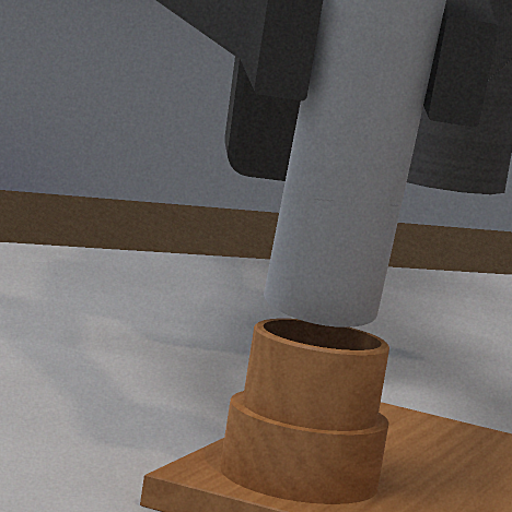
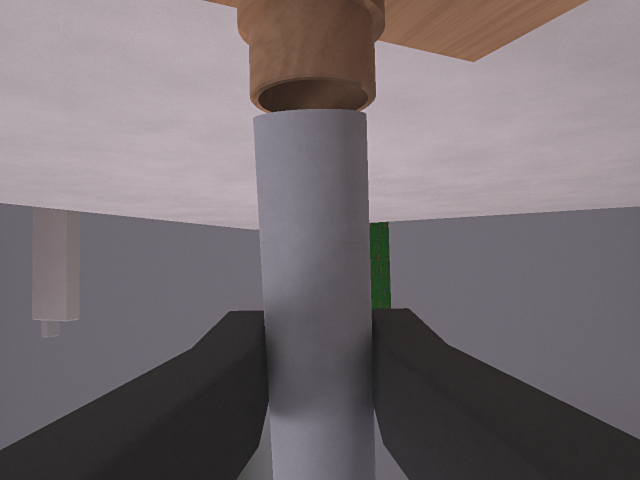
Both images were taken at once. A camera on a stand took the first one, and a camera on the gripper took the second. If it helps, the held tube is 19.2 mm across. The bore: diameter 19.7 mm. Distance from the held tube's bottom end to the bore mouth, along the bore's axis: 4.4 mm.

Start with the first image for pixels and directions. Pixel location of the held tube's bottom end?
[320, 303]

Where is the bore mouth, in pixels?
[322, 334]

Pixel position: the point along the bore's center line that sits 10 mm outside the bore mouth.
[332, 275]

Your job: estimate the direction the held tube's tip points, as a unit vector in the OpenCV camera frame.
[-0.21, 0.91, 0.35]

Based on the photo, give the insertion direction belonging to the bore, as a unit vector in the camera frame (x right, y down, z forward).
[-0.17, 0.97, 0.18]

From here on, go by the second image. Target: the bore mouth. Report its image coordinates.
[313, 101]

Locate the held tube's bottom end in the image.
[309, 117]

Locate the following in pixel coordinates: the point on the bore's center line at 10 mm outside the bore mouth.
[314, 156]

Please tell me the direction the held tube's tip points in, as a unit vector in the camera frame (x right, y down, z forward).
[-0.04, -0.99, -0.13]

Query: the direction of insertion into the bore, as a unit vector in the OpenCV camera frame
[-0.02, -1.00, 0.05]

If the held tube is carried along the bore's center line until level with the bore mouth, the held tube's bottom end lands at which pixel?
[309, 92]

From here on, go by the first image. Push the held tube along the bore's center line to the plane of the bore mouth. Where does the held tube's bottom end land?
[316, 328]

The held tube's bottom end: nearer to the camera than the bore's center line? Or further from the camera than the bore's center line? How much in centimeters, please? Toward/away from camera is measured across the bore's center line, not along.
further, 0.42 cm

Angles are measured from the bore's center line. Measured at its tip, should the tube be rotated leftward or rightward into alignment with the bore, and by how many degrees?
Rightward, 2°

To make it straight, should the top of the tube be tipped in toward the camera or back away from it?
It should be tipped 10 degrees back away from the camera.

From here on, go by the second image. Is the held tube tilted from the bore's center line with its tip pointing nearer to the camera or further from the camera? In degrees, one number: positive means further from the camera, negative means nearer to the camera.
-10

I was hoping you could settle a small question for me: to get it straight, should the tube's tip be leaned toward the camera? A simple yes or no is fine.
No
